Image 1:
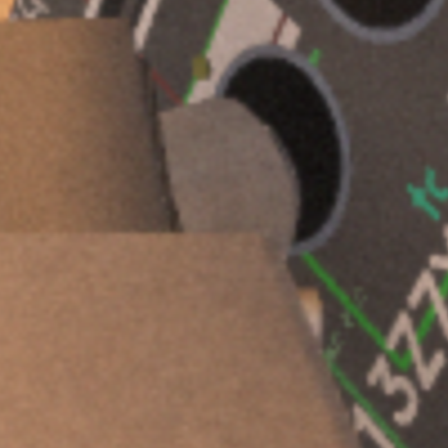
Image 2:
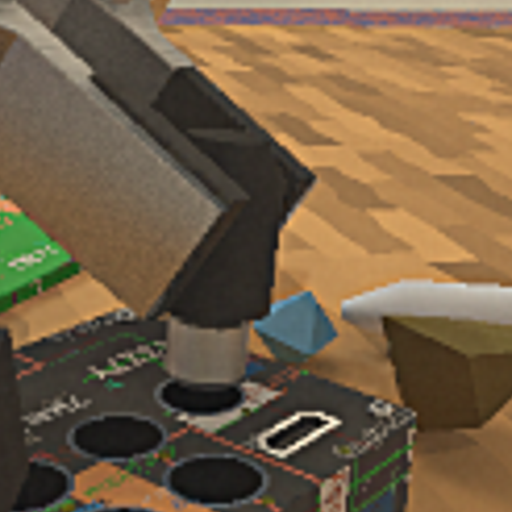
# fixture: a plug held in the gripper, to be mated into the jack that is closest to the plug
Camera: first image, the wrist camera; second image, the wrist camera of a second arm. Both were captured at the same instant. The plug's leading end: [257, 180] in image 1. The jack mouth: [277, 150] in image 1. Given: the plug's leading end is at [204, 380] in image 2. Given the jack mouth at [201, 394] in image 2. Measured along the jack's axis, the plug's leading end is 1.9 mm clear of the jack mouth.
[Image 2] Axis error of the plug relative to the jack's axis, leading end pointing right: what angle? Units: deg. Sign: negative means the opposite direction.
-3
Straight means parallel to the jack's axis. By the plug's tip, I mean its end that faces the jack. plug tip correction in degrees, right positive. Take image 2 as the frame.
3
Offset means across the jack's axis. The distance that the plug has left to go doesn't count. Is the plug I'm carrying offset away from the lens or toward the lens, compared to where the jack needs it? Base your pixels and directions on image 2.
It's offset away from the lens.
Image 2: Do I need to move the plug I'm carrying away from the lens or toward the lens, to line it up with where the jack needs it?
I need to move it toward the lens.
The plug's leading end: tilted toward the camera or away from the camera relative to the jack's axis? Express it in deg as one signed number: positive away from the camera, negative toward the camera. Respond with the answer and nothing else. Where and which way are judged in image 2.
-5
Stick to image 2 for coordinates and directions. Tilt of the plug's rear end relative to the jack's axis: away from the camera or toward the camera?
Away
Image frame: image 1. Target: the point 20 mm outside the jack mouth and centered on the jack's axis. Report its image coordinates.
[62, 201]
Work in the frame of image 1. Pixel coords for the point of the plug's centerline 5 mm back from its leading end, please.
[203, 199]
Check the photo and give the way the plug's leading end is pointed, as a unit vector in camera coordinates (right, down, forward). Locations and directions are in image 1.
[0.89, -0.33, 0.33]
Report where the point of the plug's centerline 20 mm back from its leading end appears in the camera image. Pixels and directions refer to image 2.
[214, 272]
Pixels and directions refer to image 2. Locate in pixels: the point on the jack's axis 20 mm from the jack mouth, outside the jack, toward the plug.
[204, 289]
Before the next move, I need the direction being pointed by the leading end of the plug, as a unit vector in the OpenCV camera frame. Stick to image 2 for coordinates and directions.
[-0.13, 0.96, 0.26]
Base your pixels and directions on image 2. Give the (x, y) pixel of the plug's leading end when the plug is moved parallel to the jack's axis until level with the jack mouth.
[203, 390]
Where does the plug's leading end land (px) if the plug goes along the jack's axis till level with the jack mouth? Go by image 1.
[276, 175]
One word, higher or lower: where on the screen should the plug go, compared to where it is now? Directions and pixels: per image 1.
higher
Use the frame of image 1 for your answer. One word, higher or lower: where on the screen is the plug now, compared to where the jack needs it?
lower
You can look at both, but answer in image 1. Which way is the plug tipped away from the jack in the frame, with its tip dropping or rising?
rising
